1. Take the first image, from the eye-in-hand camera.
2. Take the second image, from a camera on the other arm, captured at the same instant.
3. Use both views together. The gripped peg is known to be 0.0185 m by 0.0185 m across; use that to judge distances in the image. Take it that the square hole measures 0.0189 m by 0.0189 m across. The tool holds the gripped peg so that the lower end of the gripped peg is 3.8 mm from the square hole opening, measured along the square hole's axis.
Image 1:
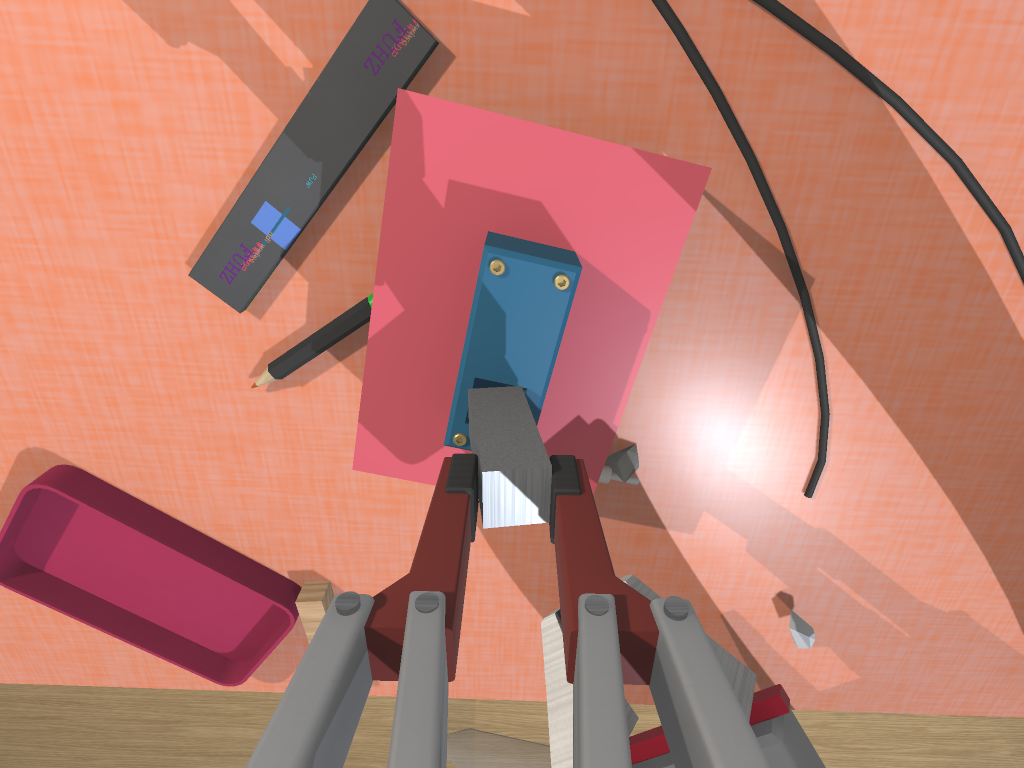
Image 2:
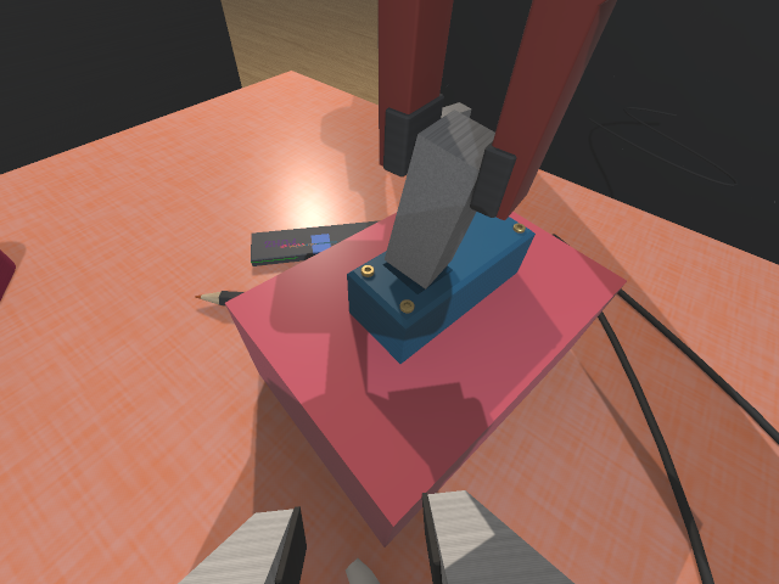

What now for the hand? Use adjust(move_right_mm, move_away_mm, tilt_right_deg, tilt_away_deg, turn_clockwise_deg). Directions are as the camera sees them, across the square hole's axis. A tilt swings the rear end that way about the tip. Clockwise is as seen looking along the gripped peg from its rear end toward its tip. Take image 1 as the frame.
adjust(0.1, 0.1, -9, 1, 12)

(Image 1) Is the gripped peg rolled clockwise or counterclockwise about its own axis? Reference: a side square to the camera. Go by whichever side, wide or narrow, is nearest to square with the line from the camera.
clockwise
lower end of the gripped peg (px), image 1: [494, 411]
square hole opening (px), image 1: [495, 406]
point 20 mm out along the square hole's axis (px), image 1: [493, 435]
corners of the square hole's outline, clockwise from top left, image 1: [474, 377], [527, 388], [515, 433], [464, 423]
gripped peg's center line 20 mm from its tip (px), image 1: [502, 440]
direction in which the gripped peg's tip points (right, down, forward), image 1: [-0.15, -0.42, 0.89]
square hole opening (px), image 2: [417, 267]
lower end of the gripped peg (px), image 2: [418, 259]
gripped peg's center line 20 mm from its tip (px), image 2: [434, 220]
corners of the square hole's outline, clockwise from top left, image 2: [382, 264], [418, 243], [453, 270], [417, 294]
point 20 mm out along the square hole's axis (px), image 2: [424, 226]
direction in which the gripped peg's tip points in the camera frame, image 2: [-0.18, 0.56, 0.81]
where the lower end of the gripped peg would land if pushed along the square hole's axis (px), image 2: [417, 267]
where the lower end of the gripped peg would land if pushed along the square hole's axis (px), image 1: [495, 405]
